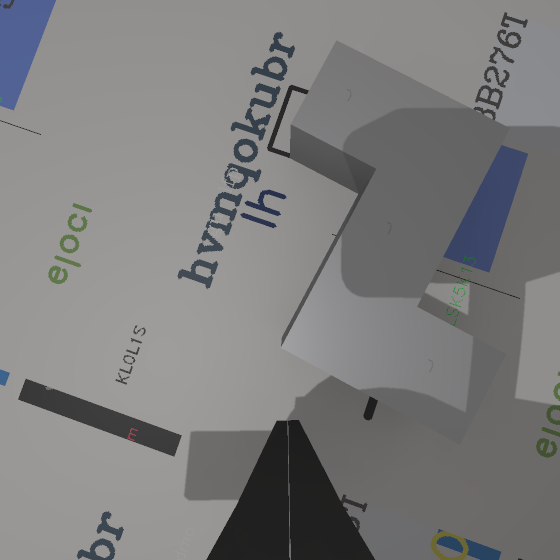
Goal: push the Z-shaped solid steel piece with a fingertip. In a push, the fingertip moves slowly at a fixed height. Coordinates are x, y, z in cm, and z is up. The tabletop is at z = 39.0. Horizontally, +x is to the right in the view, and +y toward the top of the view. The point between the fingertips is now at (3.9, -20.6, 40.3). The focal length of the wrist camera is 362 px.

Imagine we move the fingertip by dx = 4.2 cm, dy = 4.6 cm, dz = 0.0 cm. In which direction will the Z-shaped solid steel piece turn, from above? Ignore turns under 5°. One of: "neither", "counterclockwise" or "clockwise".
counterclockwise
